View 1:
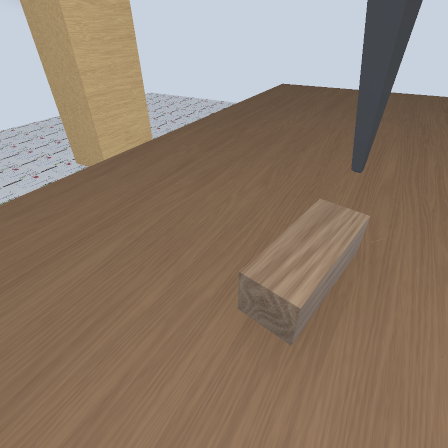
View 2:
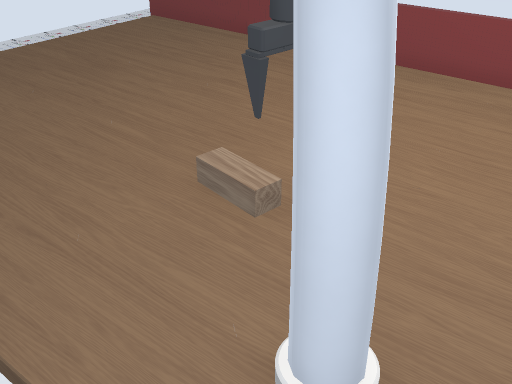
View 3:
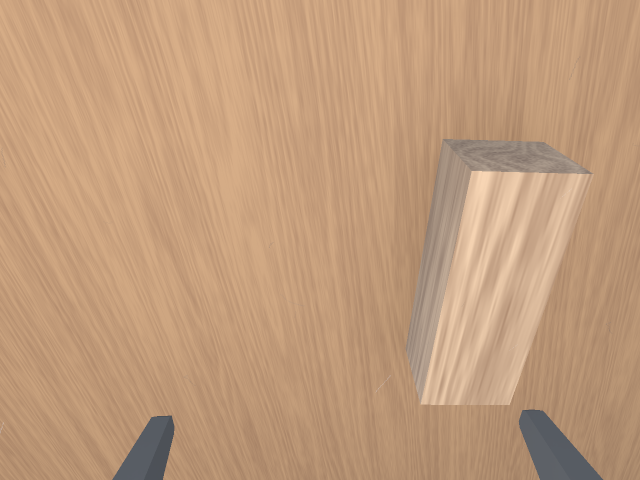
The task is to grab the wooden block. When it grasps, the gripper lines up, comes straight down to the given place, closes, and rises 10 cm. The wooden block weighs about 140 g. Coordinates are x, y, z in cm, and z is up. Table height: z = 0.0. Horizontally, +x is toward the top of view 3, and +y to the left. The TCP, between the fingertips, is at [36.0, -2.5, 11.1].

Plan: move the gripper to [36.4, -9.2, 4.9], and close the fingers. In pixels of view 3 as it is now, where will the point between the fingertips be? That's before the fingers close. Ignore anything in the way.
[506, 274]

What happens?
The fingers miss it, and close on air.

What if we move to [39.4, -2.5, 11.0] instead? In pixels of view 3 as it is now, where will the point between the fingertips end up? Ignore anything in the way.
[355, 318]

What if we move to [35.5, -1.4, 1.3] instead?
[308, 250]

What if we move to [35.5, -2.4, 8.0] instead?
[336, 350]
